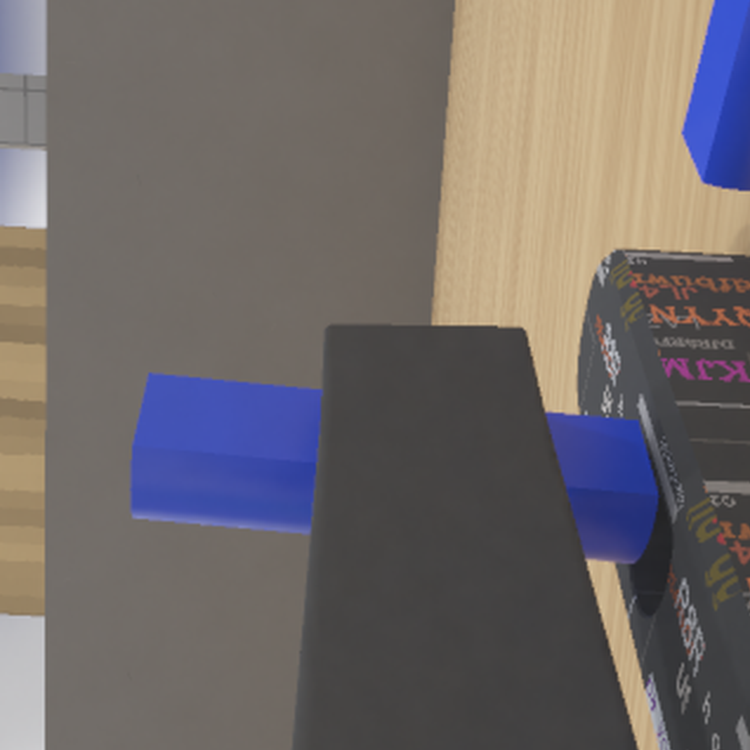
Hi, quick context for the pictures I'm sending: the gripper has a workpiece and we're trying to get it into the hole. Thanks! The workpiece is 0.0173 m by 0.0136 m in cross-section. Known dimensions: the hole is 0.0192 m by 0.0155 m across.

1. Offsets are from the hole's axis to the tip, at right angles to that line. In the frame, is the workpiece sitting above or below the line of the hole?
Above
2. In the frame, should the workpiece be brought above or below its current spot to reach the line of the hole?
Below
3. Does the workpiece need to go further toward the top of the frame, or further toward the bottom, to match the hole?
Further toward the bottom
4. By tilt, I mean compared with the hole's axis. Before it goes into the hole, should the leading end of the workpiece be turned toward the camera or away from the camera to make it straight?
toward
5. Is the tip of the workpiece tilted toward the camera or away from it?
away
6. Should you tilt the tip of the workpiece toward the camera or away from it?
toward
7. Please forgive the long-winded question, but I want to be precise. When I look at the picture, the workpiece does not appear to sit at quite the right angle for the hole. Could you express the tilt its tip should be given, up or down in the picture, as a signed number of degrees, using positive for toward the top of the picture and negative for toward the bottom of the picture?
+2°
